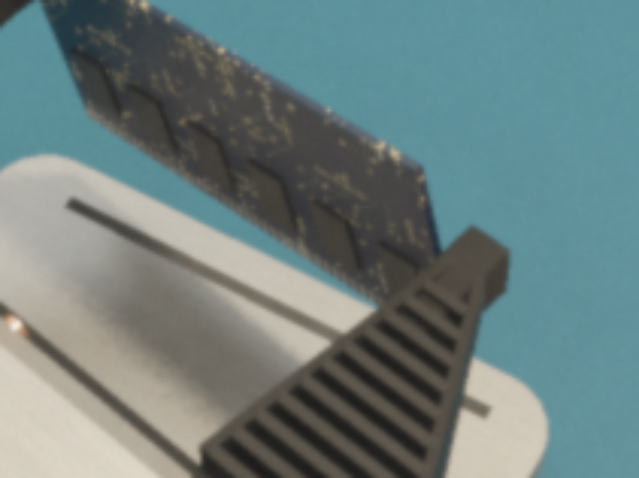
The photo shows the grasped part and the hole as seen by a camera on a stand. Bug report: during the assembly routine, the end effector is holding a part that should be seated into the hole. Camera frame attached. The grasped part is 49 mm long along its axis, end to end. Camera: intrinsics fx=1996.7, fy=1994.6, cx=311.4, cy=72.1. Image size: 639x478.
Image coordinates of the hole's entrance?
(269, 303)

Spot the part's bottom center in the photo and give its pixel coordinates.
(264, 227)

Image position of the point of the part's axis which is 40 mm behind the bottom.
(213, 76)

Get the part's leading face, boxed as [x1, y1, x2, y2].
[96, 117, 455, 353]

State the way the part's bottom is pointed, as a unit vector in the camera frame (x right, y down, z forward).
[0.18, 0.64, 0.75]

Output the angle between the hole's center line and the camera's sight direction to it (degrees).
33°

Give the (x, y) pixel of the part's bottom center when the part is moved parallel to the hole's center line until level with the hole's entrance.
(269, 301)

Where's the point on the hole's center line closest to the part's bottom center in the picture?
(263, 228)

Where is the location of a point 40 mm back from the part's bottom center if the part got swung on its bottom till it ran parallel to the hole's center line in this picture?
(253, 76)

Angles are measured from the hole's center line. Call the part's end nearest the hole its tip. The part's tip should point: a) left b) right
a

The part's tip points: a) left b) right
b

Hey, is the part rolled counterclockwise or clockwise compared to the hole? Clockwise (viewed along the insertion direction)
clockwise

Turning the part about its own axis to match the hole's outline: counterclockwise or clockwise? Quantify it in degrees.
counterclockwise, 11°

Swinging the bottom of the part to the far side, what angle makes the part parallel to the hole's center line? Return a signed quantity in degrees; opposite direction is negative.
1

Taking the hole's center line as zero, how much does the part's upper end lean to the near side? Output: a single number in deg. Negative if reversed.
-1

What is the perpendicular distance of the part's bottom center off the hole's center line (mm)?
0.3 mm
